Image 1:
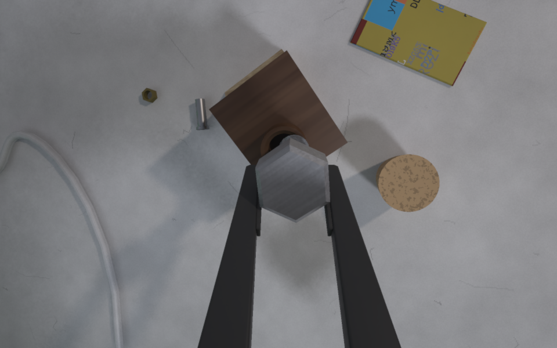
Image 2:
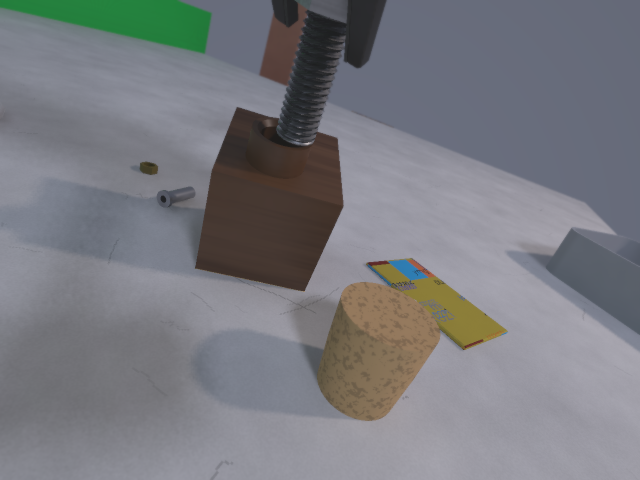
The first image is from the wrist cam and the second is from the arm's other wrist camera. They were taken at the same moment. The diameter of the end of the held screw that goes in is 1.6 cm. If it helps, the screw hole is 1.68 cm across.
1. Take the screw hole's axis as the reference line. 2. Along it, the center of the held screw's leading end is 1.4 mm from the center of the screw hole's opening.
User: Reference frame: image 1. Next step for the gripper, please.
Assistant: Shift the held screw 5 mm left and 1 mm down in the image. Then slide it straight in.
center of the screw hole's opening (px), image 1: (284, 150)
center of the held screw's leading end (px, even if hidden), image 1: (294, 149)
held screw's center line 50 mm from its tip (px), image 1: (293, 178)
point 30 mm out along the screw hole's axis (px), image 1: (283, 165)
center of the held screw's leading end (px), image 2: (295, 136)
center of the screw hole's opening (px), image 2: (283, 133)
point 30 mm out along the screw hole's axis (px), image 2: (305, 56)
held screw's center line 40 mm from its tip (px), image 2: (326, 27)
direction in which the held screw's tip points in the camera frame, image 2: [-0.30, 0.73, 0.61]
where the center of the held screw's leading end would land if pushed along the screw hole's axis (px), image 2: (294, 139)
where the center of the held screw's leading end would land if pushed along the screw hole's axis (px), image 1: (294, 148)
